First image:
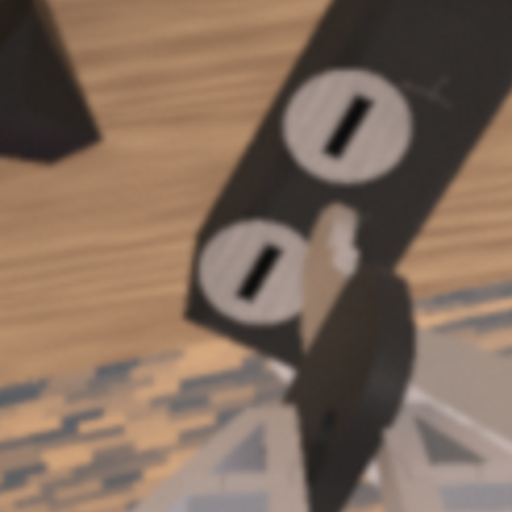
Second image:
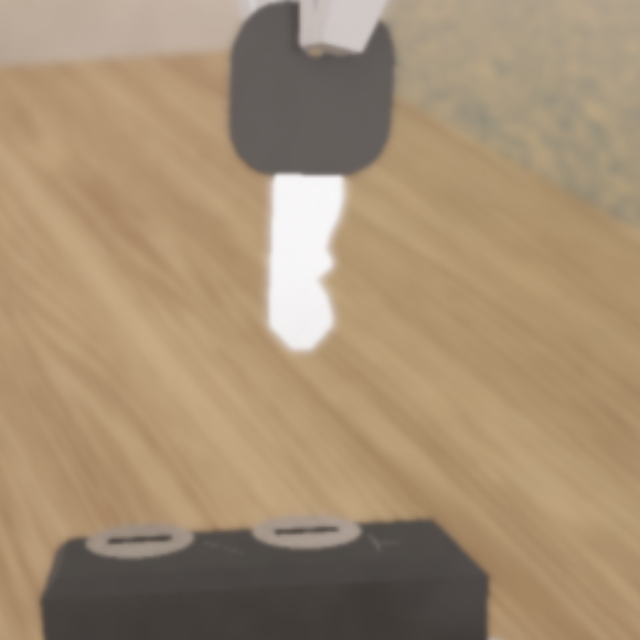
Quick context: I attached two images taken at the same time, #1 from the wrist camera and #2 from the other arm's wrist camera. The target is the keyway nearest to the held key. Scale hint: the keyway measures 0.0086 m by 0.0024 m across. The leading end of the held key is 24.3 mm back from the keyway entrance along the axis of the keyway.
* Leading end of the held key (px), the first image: [328, 224]
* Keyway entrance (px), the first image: [347, 126]
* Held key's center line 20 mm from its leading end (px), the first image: [334, 326]
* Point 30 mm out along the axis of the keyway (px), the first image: [349, 263]
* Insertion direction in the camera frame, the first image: [0.08, -0.43, 0.90]
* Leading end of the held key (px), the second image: [299, 346]
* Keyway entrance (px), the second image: [306, 530]
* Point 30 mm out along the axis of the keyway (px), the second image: [301, 304]
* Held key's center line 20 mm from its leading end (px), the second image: [306, 187]
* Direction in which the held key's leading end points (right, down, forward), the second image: [-0.02, 0.98, 0.22]
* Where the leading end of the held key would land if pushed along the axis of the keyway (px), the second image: [303, 525]
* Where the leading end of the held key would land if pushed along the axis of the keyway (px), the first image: [329, 118]
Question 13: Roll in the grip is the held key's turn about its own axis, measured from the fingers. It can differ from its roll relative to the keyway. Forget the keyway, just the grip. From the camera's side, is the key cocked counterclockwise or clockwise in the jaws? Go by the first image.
clockwise
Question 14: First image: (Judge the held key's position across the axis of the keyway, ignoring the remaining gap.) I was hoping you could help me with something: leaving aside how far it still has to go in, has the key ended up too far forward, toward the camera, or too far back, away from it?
forward
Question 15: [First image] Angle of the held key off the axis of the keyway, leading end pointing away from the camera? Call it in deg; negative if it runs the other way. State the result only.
3
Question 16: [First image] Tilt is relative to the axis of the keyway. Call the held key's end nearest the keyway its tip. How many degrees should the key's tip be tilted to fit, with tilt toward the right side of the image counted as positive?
2°
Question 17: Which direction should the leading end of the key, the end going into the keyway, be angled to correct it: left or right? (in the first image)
right
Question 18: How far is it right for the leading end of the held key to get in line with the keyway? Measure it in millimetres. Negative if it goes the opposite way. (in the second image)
0
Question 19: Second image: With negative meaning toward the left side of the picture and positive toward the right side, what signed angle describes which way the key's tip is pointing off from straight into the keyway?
-4°
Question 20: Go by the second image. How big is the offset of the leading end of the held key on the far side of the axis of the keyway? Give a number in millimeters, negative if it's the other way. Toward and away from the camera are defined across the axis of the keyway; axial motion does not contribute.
2
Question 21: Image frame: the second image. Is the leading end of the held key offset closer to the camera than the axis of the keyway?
No
